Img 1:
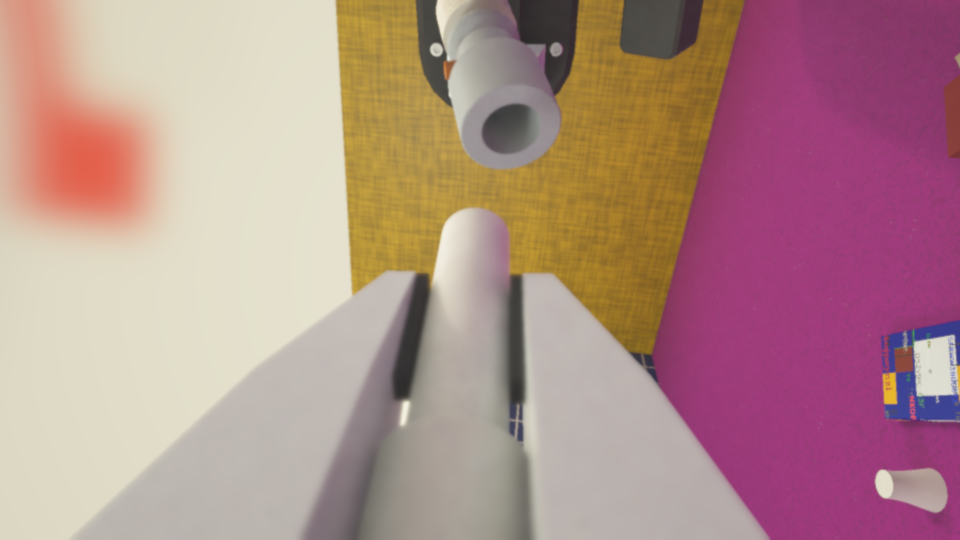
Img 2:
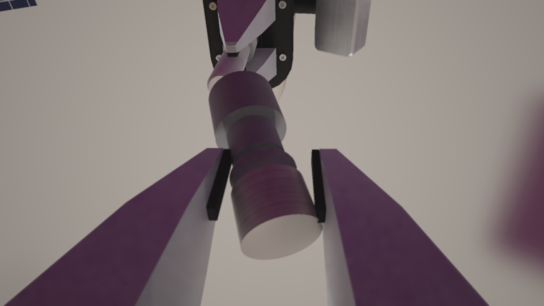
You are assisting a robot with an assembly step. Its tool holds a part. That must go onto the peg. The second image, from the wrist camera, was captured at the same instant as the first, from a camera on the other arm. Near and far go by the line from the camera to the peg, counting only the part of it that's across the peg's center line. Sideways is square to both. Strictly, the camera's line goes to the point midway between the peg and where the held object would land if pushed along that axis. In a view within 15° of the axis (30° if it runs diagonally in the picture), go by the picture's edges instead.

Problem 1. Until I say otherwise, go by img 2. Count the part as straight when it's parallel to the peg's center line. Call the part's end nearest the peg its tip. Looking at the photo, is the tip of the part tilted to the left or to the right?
To the left.
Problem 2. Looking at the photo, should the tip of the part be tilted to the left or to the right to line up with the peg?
To the right.
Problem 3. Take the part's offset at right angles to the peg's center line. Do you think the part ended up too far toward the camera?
Yes
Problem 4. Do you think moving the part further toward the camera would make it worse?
Yes
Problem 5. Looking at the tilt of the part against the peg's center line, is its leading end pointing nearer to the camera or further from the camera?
Nearer
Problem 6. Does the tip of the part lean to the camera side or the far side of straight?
It leans to the camera side, by 4°.
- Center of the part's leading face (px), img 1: [511, 129]
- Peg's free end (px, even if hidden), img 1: [476, 234]
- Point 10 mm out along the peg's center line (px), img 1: [478, 211]
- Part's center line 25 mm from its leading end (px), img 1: [491, 70]
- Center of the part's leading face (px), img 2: [241, 98]
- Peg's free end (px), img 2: [221, 87]
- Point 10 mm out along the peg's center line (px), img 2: [217, 97]
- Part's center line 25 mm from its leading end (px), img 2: [255, 146]
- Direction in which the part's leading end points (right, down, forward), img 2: [-0.24, -0.71, 0.66]
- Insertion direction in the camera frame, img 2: [0.05, -0.58, 0.82]
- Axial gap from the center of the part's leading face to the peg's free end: 25 mm
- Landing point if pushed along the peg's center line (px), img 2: [248, 72]
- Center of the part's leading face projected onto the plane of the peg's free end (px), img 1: [511, 177]
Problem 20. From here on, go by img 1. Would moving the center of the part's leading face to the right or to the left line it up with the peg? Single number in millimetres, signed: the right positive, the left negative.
-6
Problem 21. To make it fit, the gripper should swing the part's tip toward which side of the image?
Left
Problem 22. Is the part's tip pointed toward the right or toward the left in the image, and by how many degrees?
Toward the right, 12°
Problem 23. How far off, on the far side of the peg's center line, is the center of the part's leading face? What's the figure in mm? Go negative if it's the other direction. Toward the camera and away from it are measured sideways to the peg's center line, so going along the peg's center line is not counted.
-13
